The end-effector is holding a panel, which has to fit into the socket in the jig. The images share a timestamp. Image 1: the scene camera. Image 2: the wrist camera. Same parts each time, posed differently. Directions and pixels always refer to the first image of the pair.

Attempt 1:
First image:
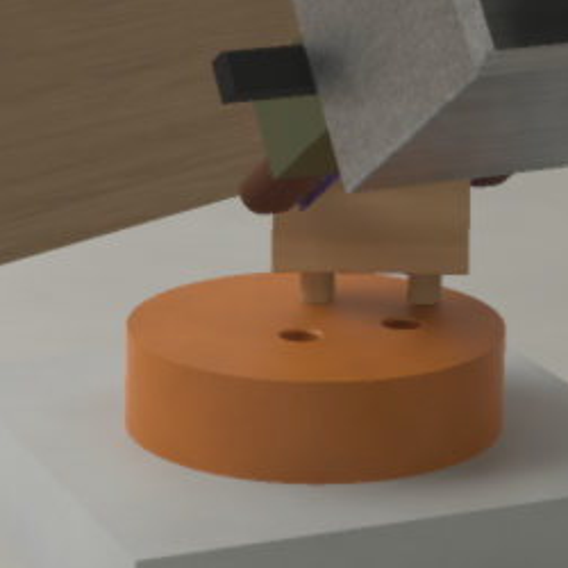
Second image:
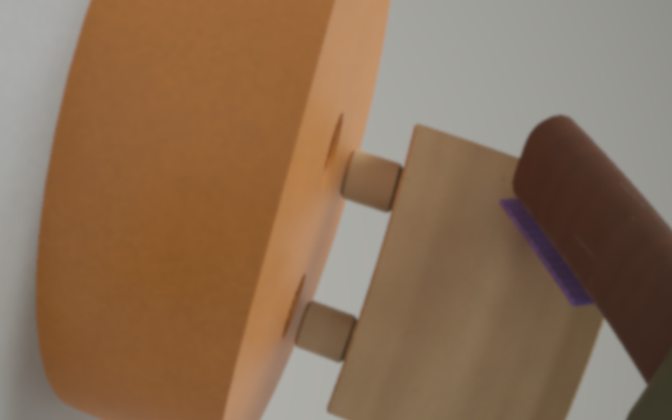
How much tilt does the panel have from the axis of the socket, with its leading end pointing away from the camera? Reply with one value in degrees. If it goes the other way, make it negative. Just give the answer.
0
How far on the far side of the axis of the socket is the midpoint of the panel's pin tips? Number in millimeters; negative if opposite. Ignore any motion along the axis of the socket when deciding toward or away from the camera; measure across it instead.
18.7
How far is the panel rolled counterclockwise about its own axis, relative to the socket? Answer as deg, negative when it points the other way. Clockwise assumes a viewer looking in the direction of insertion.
-26
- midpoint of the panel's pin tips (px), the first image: (370, 301)
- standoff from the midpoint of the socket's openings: 0.5 mm

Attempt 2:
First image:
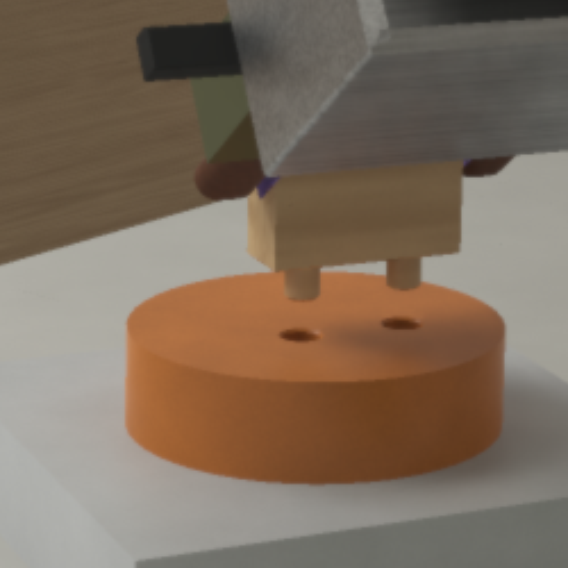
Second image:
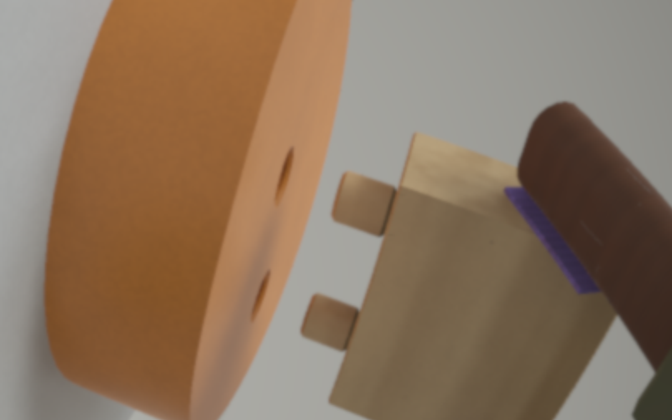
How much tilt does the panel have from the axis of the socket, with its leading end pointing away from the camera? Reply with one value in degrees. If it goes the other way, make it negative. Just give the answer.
0
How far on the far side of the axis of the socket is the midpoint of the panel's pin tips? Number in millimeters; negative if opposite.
0.0
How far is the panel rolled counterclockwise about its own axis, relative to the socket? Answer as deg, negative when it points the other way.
0
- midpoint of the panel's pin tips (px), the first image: (353, 291)
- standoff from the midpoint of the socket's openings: 8.0 mm
